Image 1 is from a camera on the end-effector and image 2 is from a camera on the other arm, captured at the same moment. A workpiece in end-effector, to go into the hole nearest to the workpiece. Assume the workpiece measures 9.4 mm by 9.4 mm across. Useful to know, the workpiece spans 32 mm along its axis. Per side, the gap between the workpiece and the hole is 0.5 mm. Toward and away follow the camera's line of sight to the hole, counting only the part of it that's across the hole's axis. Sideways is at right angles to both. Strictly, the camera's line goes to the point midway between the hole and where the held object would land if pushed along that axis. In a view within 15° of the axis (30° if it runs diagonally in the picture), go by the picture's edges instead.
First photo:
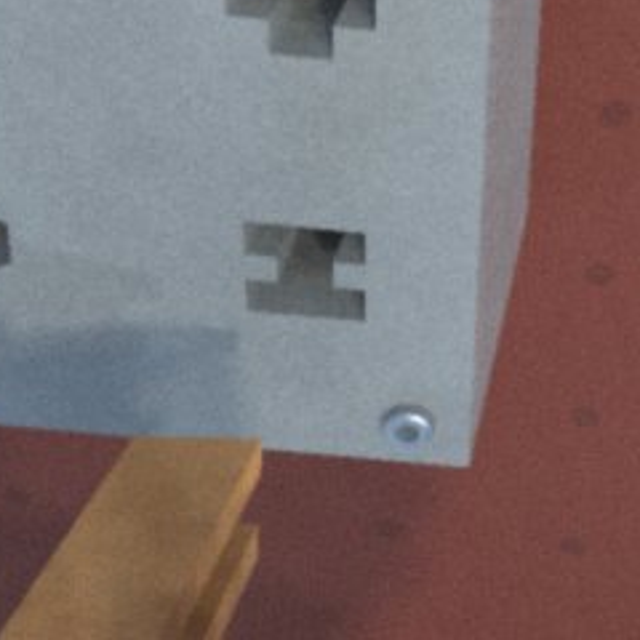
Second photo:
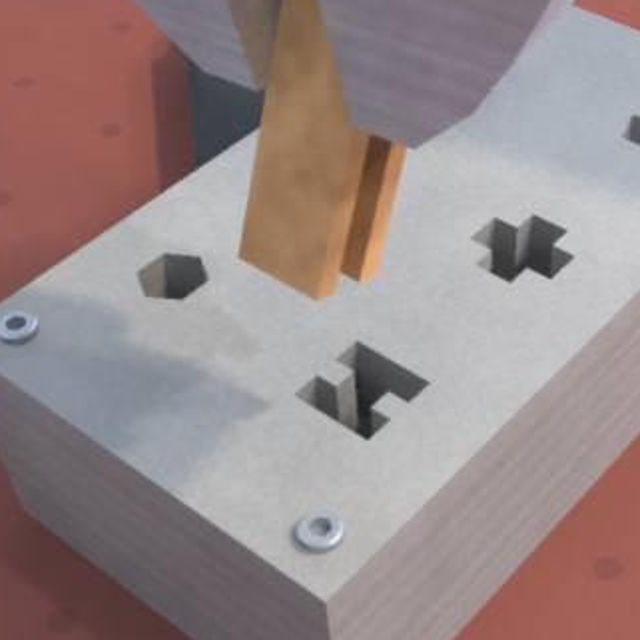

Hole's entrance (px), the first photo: (305, 272)
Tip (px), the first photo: (195, 498)
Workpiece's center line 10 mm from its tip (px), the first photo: (143, 590)
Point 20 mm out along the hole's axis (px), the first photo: (217, 486)
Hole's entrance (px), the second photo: (362, 388)
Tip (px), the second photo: (307, 266)
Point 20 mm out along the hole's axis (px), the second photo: (351, 244)
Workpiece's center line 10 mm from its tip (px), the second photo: (328, 168)
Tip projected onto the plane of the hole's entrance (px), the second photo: (322, 398)
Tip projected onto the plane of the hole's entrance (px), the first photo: (278, 301)
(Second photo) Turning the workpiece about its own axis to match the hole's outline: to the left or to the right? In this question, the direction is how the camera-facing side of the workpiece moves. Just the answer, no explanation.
Left
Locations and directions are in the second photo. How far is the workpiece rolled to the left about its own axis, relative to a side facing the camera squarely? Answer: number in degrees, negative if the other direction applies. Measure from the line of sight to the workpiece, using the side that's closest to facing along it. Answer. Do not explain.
33
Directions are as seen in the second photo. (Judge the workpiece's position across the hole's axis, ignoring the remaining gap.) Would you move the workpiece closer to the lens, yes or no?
No
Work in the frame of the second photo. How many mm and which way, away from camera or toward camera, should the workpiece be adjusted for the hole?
0.9 mm away from the camera.
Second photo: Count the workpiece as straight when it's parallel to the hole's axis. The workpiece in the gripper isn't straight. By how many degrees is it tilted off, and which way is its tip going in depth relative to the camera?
14°, tip toward the camera
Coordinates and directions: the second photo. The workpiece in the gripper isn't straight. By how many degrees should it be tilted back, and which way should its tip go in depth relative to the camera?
14°, tip away from the camera
